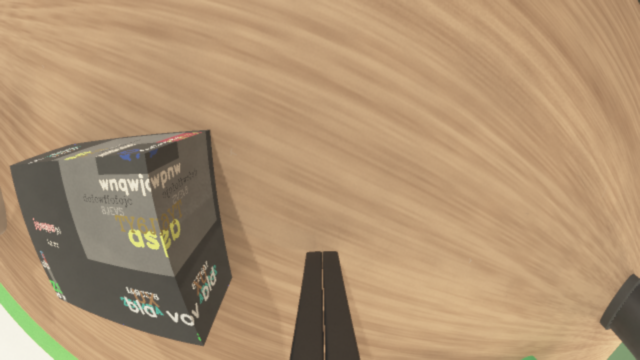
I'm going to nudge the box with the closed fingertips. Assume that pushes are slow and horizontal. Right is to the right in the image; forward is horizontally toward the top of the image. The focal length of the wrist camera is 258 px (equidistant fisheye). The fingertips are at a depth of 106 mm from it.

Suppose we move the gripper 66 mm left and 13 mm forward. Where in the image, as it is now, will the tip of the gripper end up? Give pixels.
(174, 225)

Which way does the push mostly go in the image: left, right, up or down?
left

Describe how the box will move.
It slides along with almost no turn.
